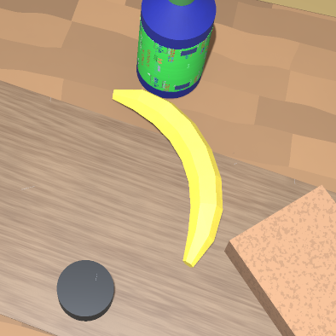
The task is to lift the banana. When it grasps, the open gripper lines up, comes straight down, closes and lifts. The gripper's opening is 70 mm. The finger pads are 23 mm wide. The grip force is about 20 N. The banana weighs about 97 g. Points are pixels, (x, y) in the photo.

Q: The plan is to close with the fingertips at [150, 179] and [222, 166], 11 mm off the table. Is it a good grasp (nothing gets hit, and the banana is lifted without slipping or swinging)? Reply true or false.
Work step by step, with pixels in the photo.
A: Way in: clear.
The fingers overlap it by 17 mm from their tips.
Width at the pads: 32 mm
Once gripped, the pads press on it head-on.
Weight: about 97 g
Center of mass: [185, 159], 18 mm horizontally from the middle of where it's gripped
The pads can hold that.
Answer: true
